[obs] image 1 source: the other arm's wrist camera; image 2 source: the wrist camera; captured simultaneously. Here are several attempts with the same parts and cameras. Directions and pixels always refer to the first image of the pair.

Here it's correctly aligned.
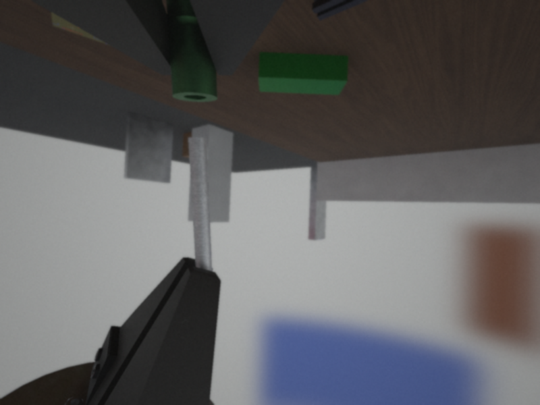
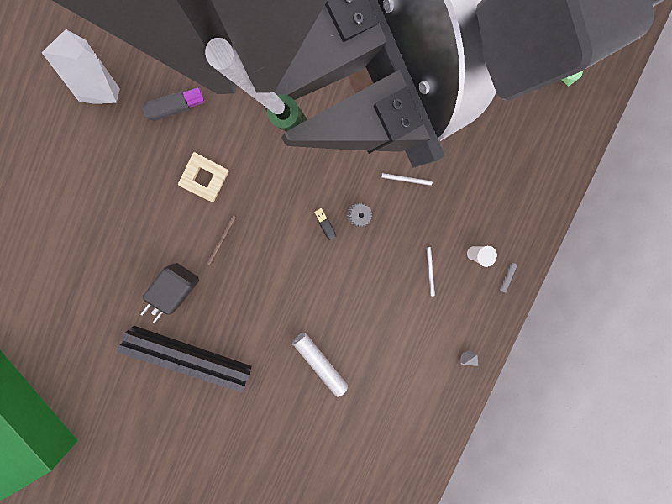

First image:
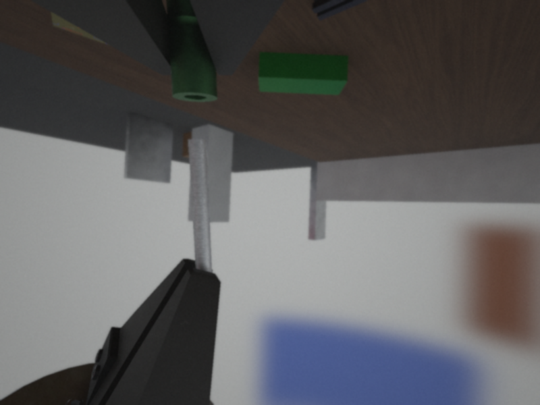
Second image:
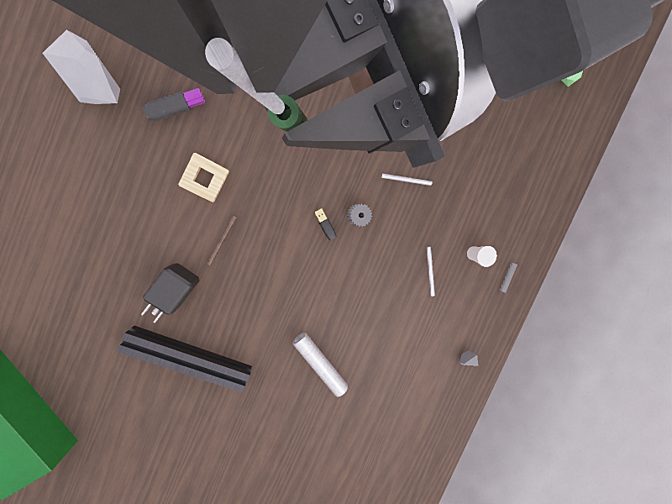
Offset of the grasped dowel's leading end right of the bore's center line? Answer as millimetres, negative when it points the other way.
-0.1
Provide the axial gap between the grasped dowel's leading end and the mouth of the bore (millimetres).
11.2

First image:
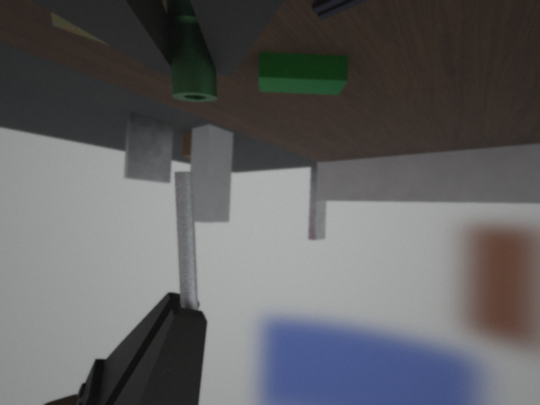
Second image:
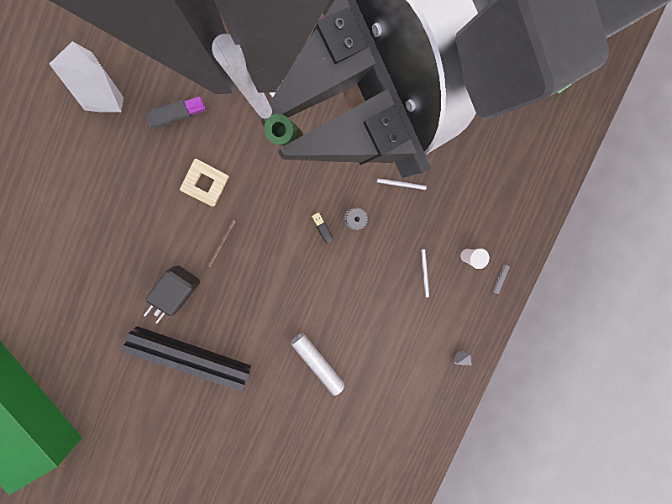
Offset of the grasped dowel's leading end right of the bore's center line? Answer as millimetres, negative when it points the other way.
-4.2
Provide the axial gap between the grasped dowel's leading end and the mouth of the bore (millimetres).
20.1

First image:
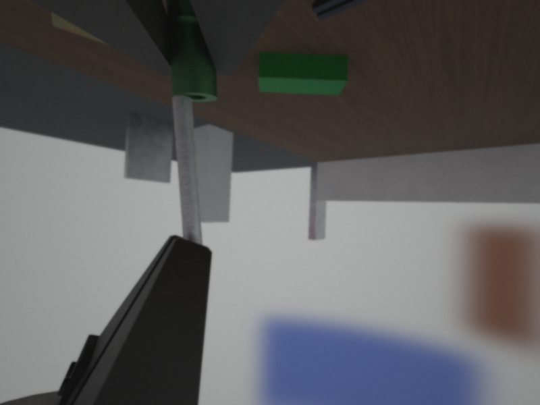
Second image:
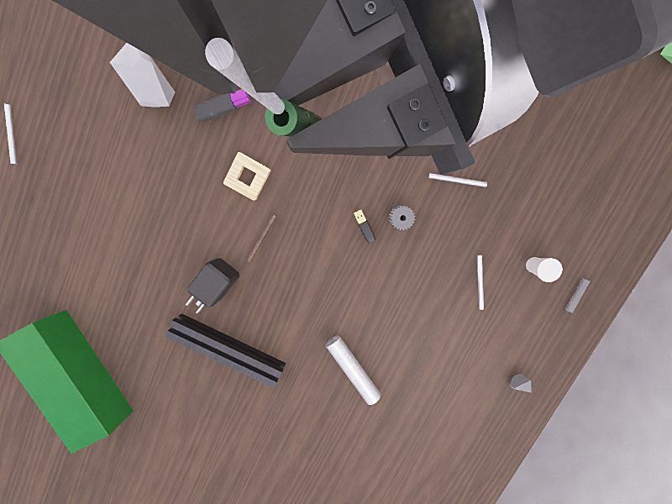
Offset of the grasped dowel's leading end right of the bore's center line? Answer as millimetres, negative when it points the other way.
-3.5
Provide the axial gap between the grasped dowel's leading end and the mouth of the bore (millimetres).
0.6

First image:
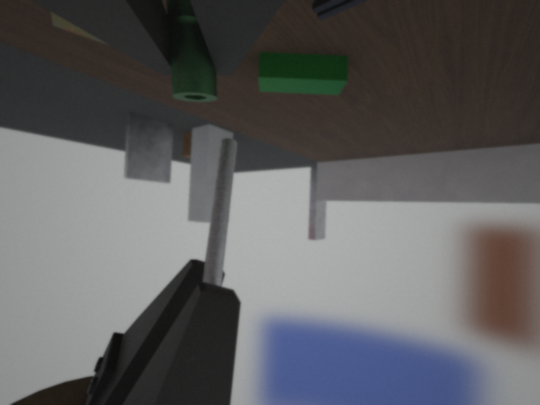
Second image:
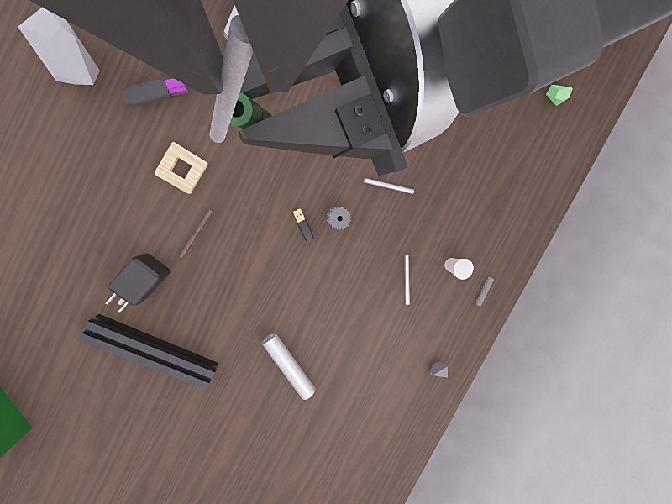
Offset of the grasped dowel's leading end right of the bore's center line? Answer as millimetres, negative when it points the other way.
9.1
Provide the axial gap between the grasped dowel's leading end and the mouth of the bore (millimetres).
11.7
